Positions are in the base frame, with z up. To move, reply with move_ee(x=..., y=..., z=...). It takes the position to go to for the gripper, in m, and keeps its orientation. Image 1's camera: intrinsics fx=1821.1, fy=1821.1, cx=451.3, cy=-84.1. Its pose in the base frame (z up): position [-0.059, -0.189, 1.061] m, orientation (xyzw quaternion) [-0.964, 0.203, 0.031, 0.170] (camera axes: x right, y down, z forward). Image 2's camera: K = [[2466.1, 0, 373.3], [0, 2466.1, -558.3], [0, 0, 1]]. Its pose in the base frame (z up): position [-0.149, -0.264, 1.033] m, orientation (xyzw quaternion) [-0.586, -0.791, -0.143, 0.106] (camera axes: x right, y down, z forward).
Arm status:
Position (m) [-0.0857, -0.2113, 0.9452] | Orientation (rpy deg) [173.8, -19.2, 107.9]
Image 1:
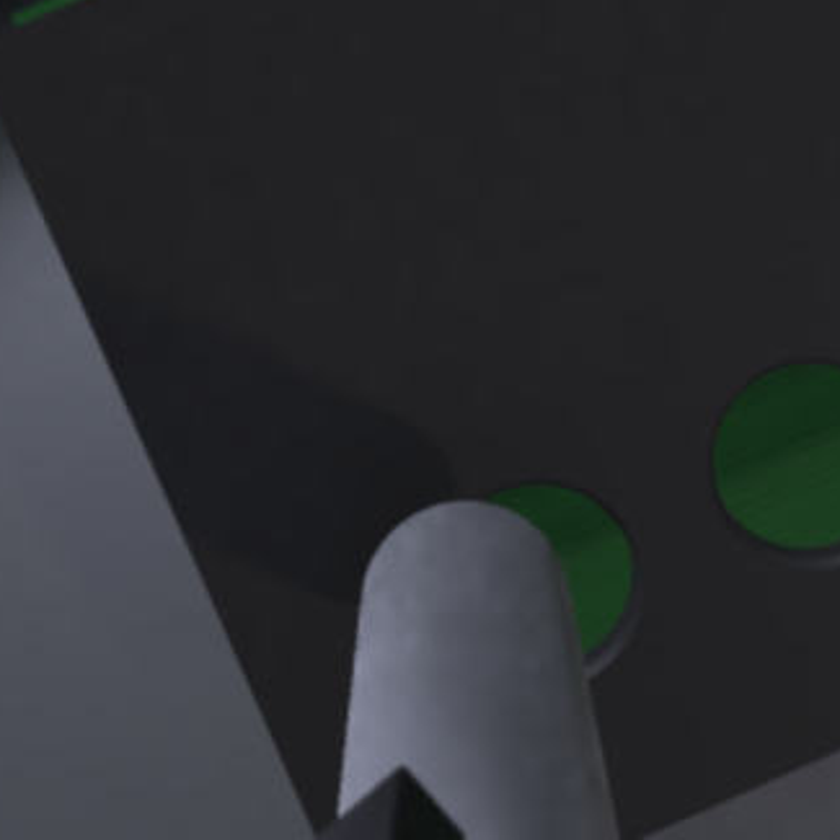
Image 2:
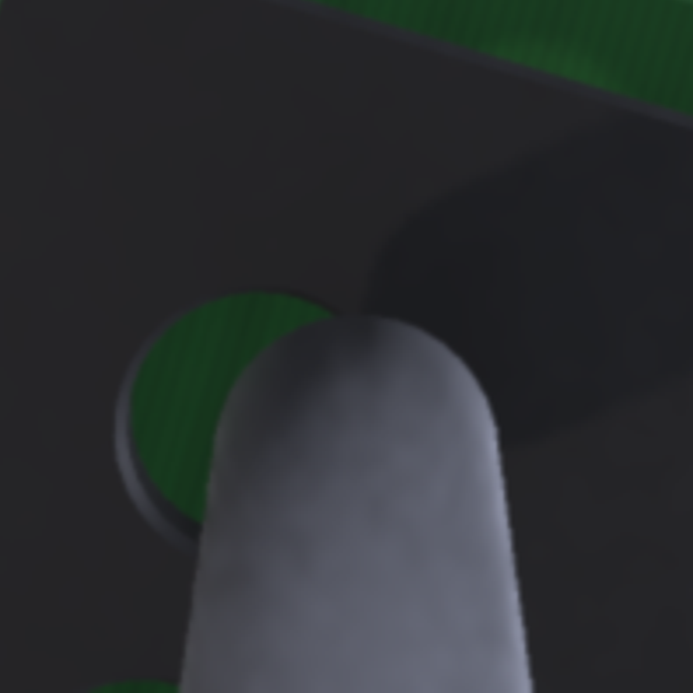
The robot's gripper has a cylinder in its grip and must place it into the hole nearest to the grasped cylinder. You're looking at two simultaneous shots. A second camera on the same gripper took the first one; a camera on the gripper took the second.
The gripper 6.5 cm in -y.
move_ee(x=-0.0857, y=-0.2763, z=0.9452)
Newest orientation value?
[173.8, -19.2, 107.9]
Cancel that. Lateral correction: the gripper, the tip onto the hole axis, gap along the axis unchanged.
move_ee(x=-0.0801, y=-0.2168, z=0.9432)
